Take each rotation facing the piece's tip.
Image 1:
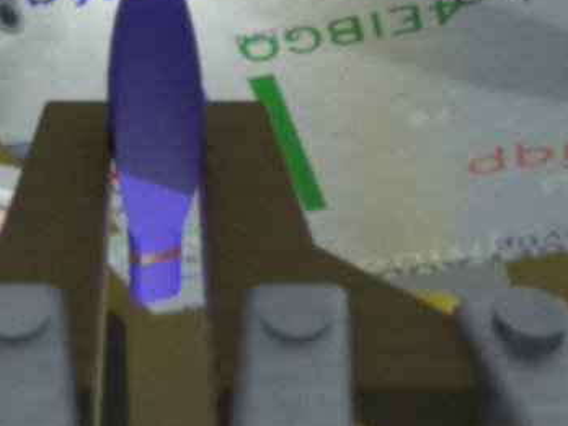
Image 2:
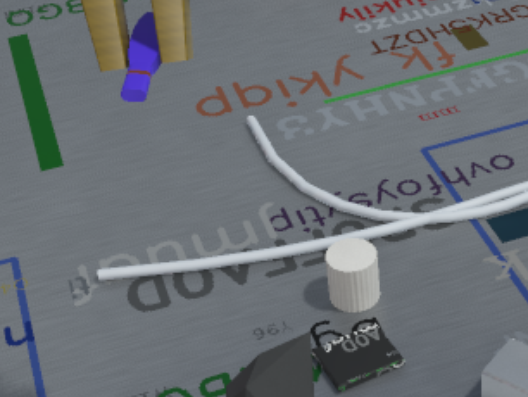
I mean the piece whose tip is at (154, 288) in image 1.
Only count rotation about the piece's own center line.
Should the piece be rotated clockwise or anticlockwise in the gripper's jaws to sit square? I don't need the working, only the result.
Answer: Anticlockwise

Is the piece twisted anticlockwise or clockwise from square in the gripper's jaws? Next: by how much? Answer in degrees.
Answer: 12° clockwise
